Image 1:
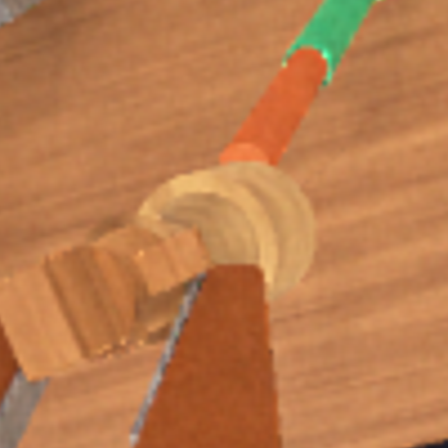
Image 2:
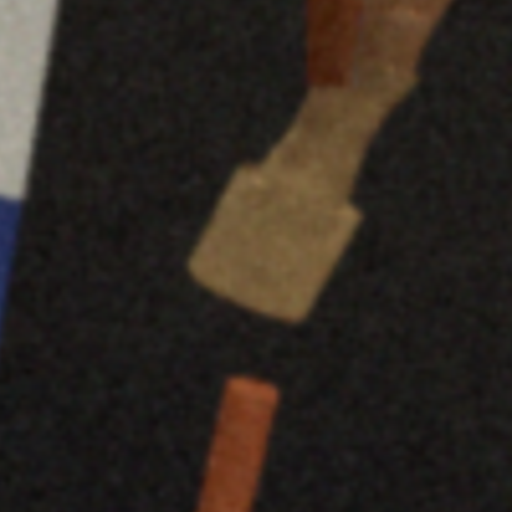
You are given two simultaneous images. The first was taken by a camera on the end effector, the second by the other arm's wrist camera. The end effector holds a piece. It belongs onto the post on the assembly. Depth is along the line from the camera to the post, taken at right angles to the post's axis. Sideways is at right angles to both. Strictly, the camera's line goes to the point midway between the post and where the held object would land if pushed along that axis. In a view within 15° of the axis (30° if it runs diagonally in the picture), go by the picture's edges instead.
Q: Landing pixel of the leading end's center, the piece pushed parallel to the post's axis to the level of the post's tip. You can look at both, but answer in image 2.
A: [223, 386]

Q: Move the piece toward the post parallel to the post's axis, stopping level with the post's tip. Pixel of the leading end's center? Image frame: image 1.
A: [270, 191]

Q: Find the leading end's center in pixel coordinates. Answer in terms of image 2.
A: [245, 291]

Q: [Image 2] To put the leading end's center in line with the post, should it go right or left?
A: Right

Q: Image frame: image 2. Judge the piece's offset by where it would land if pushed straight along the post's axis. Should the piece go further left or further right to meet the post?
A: right

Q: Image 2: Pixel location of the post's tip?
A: [252, 388]

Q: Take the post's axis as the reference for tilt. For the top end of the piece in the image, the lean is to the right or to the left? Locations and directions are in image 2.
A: right

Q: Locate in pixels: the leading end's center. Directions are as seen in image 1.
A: [248, 231]

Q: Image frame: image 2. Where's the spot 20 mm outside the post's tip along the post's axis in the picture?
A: [279, 275]

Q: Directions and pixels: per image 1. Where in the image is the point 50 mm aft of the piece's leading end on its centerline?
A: [99, 295]

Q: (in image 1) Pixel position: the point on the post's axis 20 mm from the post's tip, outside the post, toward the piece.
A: [215, 215]

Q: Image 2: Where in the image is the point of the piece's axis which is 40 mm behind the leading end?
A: [369, 62]

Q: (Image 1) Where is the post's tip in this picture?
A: [244, 168]

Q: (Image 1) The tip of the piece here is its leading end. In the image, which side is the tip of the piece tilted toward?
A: Right

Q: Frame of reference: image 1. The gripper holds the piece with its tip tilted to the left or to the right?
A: The tip is tilted to the right.
